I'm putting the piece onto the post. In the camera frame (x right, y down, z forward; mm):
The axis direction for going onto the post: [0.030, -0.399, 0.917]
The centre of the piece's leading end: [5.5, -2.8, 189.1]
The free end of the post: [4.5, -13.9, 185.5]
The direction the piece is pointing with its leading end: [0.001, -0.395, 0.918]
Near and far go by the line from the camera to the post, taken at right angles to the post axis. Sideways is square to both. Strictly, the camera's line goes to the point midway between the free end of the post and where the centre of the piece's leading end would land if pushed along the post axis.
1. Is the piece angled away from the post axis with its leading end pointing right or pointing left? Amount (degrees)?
left, 2°
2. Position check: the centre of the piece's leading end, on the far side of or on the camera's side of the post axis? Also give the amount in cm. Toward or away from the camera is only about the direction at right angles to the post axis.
far side, 1.2 cm
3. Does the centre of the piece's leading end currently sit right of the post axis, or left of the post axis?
right
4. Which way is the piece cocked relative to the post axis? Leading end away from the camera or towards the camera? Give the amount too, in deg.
0°
